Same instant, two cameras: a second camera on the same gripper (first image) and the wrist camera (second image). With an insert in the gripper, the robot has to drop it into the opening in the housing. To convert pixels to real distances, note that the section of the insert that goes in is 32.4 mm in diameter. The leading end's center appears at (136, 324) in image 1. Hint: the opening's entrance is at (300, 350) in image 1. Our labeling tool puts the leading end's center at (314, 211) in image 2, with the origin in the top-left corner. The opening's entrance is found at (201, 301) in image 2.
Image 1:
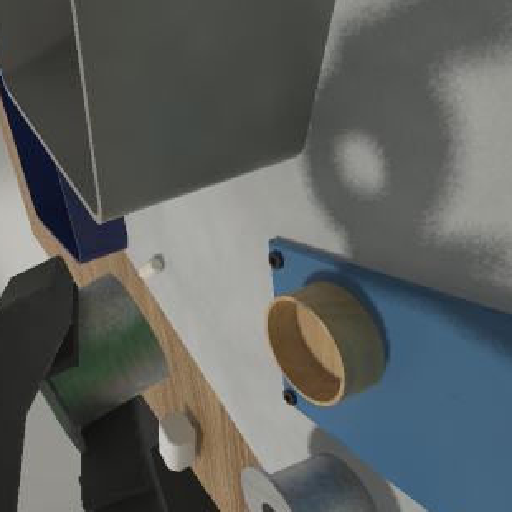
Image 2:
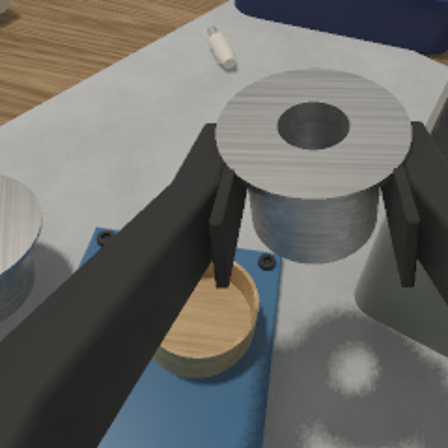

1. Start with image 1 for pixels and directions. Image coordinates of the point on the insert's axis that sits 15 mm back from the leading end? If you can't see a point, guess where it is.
(89, 352)
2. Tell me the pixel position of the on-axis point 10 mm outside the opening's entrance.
(271, 362)
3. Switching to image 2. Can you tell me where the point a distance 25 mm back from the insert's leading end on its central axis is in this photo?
(313, 139)
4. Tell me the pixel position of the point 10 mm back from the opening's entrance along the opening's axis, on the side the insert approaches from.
(203, 283)
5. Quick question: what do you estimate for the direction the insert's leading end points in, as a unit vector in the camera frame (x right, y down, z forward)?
[0.01, 0.77, 0.64]
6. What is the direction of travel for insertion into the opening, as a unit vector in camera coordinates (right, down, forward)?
[-0.17, 0.75, 0.63]
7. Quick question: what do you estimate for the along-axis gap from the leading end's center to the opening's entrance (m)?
0.0469 m
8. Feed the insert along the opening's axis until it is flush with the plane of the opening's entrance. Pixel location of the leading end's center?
(287, 307)
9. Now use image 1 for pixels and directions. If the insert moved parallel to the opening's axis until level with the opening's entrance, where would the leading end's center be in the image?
(288, 268)
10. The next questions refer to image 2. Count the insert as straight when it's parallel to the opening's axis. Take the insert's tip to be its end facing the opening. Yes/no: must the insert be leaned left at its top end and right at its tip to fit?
no
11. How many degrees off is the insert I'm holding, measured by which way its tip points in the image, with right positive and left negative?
10.6°
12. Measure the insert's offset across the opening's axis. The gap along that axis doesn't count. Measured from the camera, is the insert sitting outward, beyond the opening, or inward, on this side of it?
Outward
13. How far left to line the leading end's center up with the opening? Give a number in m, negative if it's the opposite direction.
+0.0265
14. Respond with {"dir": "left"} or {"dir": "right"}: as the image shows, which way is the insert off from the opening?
{"dir": "right"}
